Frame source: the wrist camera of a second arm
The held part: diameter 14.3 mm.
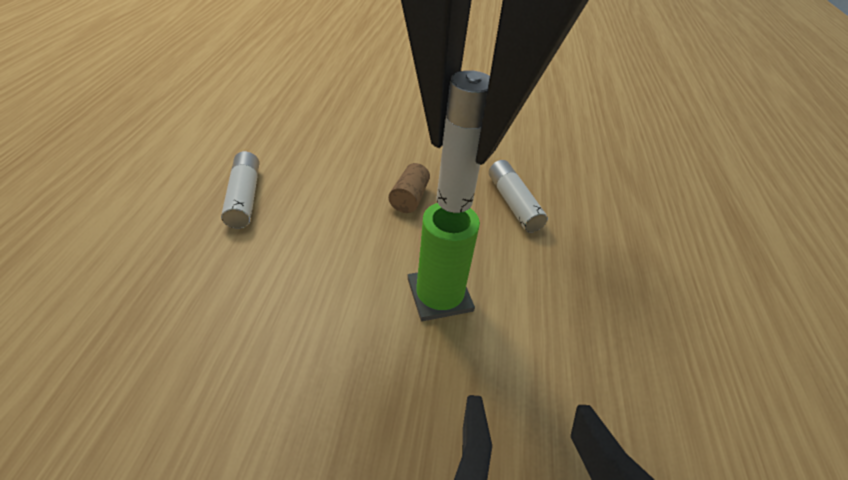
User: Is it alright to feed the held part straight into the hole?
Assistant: Yes. It's lined up and straight, so guide it straight in.
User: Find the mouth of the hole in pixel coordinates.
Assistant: (451, 219)
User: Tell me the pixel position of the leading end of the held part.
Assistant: (454, 200)
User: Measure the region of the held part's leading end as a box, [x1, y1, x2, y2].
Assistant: [436, 189, 472, 213]
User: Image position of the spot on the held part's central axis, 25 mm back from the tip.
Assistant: (462, 147)
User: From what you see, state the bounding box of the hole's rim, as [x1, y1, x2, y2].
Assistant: [432, 206, 470, 233]
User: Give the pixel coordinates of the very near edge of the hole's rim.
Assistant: (449, 232)
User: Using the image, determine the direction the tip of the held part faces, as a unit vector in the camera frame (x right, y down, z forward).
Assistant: [-0.07, 0.69, 0.72]
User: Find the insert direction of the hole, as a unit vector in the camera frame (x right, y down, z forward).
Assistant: [-0.07, 0.69, 0.72]
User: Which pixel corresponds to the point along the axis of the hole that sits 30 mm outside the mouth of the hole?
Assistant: (460, 159)
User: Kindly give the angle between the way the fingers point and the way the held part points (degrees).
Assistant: 0
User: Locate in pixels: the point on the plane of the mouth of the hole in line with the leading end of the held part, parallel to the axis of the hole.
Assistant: (451, 219)
